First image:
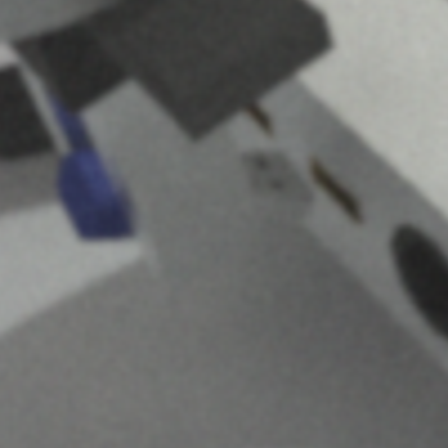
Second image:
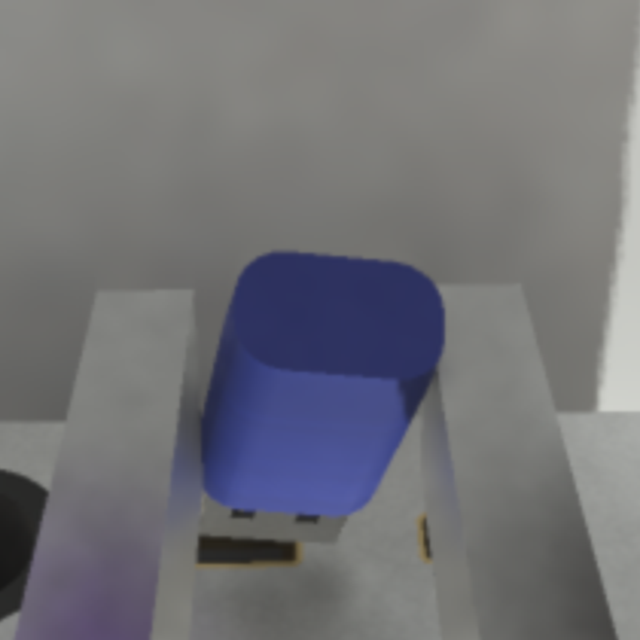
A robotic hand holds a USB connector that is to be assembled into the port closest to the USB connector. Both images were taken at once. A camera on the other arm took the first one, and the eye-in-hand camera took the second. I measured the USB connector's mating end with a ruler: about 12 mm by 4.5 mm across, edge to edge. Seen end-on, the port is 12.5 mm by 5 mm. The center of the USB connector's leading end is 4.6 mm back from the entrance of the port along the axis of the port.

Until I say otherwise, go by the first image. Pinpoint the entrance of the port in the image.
[335, 190]
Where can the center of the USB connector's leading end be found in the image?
[296, 184]
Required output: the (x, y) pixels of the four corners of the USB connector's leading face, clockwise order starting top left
[284, 148], [318, 196], [309, 220], [276, 172]
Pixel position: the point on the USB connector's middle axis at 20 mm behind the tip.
[179, 190]
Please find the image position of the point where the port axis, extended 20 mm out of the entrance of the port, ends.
[226, 249]
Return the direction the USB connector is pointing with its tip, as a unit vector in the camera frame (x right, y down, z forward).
[0.87, 0.03, 0.49]
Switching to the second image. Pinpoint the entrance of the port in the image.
[226, 541]
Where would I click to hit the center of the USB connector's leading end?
[266, 515]
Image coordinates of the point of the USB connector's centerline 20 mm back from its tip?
[302, 418]
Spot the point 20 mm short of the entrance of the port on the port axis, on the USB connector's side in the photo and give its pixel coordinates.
[214, 371]
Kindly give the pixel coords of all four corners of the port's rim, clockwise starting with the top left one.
[156, 521], [297, 519], [297, 562], [152, 565]
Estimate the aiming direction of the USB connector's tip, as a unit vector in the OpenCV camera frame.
[-0.16, 0.50, 0.85]
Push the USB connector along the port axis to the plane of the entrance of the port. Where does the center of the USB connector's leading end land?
[268, 551]
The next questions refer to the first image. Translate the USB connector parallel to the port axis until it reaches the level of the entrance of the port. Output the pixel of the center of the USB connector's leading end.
[321, 171]
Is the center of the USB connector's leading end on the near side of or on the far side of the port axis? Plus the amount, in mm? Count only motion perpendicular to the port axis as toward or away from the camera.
Far side, 1.4 mm
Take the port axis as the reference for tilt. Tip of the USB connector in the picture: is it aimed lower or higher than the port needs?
lower
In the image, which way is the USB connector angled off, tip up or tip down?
Tip down
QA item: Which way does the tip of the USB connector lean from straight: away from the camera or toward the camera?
The tip leans 11° away from the camera.
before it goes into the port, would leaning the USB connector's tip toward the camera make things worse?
no
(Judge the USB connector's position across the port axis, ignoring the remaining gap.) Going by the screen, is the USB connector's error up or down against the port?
The error is up on the screen.
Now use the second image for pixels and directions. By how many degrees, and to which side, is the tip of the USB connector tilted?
8° to the left
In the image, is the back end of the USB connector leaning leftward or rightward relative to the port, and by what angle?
Rightward, 8°
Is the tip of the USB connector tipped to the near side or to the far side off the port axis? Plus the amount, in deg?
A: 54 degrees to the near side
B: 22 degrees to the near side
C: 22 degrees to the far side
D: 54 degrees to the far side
C
